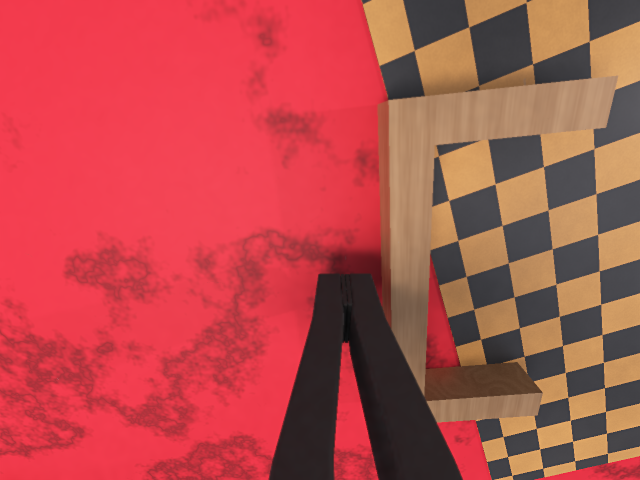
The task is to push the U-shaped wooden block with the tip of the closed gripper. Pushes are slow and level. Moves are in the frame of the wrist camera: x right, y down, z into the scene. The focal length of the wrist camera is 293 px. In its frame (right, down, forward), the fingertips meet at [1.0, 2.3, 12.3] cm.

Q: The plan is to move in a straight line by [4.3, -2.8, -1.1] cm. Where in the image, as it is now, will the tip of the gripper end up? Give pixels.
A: [457, 224]

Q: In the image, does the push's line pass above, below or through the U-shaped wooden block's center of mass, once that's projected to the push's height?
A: Above it

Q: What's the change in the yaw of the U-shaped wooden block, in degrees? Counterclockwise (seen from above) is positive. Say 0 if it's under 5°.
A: -16
